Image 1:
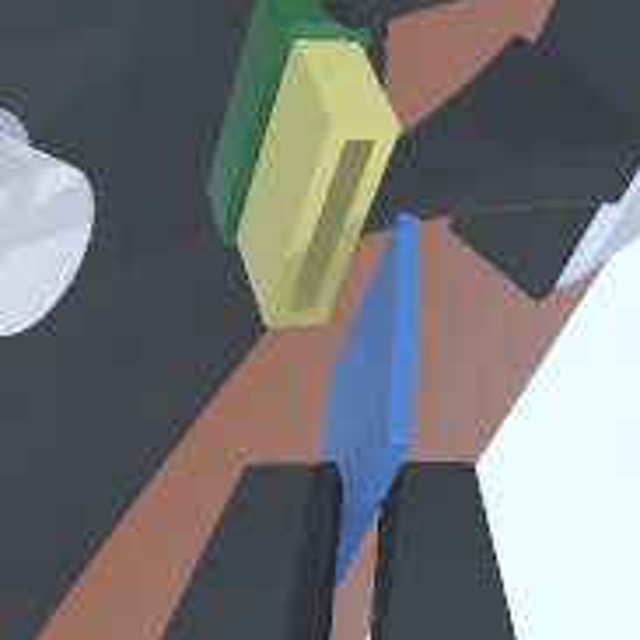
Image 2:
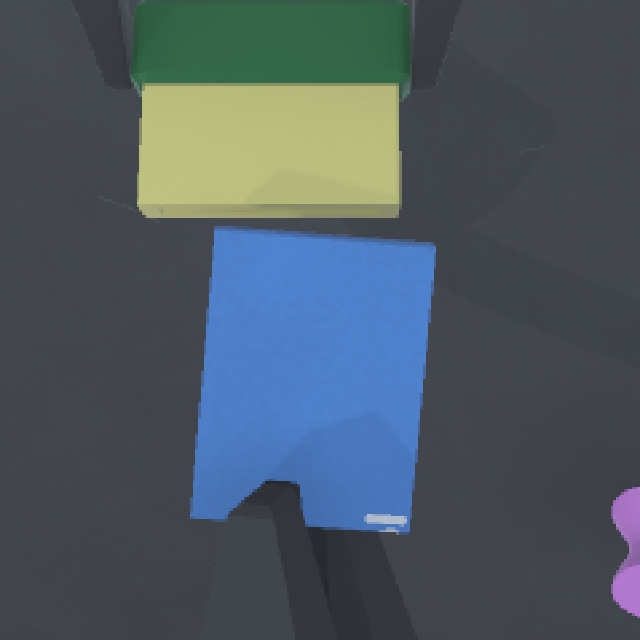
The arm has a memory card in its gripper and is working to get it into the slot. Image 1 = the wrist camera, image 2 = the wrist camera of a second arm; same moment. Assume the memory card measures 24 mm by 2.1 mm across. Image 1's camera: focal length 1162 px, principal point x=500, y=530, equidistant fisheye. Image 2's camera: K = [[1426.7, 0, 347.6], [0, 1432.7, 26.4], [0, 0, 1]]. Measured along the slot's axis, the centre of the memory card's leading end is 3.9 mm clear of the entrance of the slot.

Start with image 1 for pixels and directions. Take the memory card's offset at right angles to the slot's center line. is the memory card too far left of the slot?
no
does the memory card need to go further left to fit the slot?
yes
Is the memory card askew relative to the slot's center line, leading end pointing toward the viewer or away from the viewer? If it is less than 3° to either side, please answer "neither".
away
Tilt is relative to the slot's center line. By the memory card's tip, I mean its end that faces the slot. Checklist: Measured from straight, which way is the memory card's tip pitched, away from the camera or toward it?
The tip is pitched 17° away from the camera.
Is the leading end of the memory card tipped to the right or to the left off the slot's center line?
right
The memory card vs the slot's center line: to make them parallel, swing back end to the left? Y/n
no
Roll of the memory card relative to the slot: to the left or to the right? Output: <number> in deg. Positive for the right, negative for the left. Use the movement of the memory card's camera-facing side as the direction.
3
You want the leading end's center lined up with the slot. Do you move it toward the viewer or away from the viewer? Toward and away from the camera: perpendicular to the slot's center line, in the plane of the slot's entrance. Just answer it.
toward
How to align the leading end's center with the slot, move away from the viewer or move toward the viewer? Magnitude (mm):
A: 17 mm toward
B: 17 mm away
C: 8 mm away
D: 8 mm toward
D
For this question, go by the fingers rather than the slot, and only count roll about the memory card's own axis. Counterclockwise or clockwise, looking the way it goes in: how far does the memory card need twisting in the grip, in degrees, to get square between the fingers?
counterclockwise, 24 degrees
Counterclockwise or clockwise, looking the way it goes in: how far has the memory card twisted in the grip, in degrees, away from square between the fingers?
clockwise, 24 degrees
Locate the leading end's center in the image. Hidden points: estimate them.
x=372, y=299
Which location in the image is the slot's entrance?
x=327, y=232
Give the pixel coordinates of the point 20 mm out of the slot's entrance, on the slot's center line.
x=387, y=381
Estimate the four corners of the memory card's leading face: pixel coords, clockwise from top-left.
x=400, y=210, x=420, y=216, x=348, y=378, x=330, y=373
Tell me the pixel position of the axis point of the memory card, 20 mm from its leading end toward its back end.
x=362, y=432
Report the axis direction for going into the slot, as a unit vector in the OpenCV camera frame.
[-0.36, -0.84, 0.41]
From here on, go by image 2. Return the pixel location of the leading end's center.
x=325, y=235
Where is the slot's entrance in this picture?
x=270, y=210
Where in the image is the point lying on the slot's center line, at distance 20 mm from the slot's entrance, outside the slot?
x=266, y=392
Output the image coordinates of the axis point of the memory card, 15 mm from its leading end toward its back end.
x=313, y=371
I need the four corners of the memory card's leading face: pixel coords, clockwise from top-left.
x=216, y=224, x=434, y=242, x=436, y=246, x=215, y=228
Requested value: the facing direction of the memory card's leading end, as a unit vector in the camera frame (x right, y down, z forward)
[0.09, -0.99, -0.07]
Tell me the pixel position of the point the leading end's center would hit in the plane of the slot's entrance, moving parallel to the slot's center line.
x=326, y=199
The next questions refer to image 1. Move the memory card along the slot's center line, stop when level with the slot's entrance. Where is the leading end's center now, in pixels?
x=361, y=272
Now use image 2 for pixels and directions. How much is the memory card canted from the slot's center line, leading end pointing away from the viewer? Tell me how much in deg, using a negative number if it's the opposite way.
-23
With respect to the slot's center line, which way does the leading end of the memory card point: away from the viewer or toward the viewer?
toward
